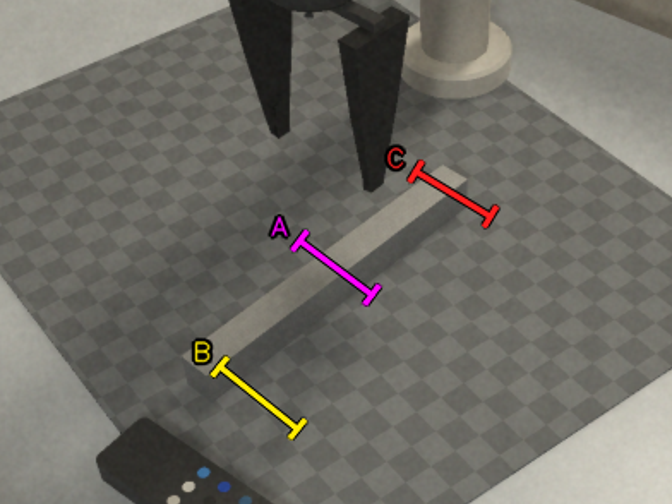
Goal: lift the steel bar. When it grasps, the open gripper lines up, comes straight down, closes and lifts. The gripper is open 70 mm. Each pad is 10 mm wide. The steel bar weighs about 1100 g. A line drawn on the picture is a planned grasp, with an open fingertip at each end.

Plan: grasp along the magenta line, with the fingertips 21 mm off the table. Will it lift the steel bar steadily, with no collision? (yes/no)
yes
